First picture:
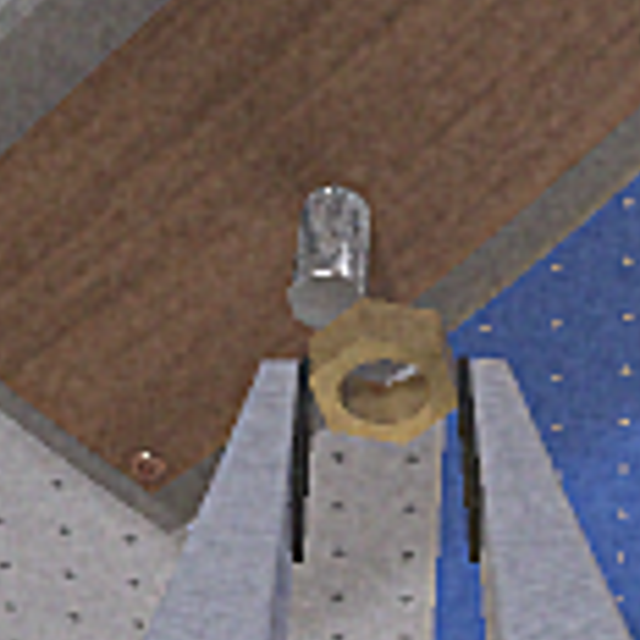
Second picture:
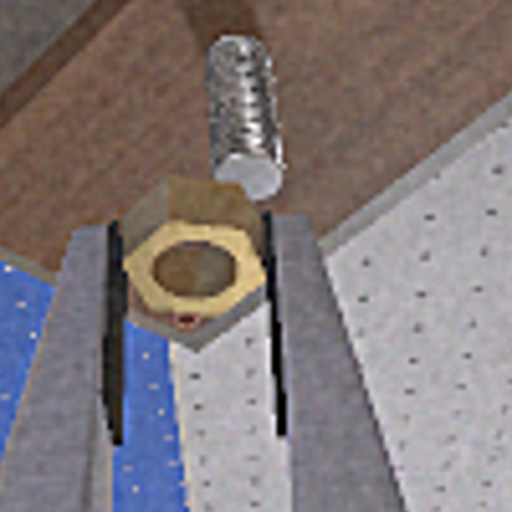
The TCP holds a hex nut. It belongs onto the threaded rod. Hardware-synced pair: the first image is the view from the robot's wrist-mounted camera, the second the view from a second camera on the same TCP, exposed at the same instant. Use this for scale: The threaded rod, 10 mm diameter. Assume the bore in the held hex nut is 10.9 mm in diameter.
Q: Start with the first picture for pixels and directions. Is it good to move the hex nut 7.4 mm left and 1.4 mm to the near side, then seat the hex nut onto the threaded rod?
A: No. Tilt the hex nut's tail end 3 deg to the near side, pivoting on its leading end. Then make that move, and push it straight on.

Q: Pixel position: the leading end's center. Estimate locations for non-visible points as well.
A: [384, 350]

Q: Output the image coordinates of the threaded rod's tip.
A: [327, 302]

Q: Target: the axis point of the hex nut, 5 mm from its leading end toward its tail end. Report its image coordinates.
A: [384, 375]

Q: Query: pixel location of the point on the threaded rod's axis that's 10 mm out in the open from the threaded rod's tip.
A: [322, 344]

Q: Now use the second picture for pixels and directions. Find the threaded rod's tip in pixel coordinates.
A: [248, 178]

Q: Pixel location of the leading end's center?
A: [194, 221]

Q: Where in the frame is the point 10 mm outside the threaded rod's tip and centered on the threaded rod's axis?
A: [253, 235]

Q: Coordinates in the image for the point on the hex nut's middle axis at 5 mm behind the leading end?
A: [194, 250]

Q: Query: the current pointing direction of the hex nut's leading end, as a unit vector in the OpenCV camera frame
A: [-0.03, -0.59, 0.80]

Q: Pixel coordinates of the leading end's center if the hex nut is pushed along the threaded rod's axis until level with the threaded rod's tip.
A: [192, 173]

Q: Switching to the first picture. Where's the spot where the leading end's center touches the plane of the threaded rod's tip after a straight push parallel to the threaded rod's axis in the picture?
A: [385, 314]
